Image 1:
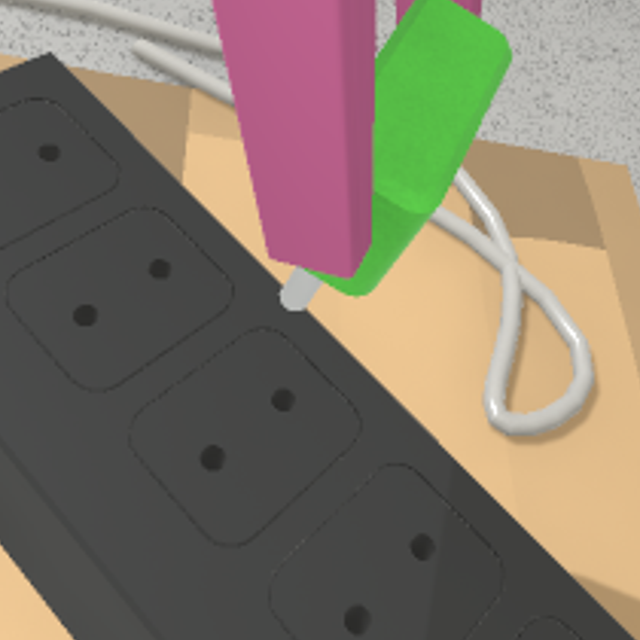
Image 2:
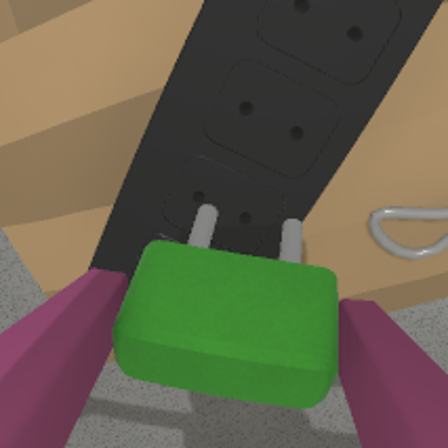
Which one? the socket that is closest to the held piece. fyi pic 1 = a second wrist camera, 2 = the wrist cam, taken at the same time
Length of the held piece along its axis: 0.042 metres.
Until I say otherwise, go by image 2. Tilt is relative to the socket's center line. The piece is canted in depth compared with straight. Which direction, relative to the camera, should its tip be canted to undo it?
Away from the camera

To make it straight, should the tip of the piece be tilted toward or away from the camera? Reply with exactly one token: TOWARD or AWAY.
AWAY

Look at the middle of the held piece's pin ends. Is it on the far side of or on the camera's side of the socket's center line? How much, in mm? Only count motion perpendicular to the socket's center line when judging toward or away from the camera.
2 mm to the camera's side

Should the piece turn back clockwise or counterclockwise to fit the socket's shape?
clockwise

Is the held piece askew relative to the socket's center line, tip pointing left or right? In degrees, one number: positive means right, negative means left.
3

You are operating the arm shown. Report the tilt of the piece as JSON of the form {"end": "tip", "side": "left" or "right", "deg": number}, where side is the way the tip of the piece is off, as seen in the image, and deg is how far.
{"end": "tip", "side": "right", "deg": 3}
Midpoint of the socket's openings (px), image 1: x=249, y=428
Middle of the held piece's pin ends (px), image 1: x=319, y=253
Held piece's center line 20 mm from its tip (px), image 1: x=368, y=181
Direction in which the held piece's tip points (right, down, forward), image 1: [-0.39, 0.61, 0.69]
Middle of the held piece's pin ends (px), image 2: x=250, y=217
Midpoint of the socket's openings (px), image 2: x=271, y=121
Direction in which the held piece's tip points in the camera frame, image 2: [0.14, -0.52, 0.84]
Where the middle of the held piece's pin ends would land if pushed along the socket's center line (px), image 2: x=260, y=115
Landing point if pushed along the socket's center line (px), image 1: x=234, y=440
